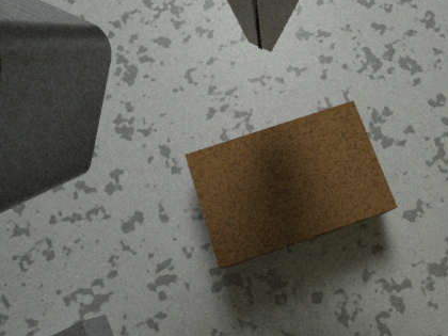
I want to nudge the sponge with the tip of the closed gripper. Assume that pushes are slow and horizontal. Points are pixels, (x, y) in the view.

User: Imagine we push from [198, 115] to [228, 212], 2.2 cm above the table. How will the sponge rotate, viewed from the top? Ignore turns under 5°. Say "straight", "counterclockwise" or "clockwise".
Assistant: counterclockwise
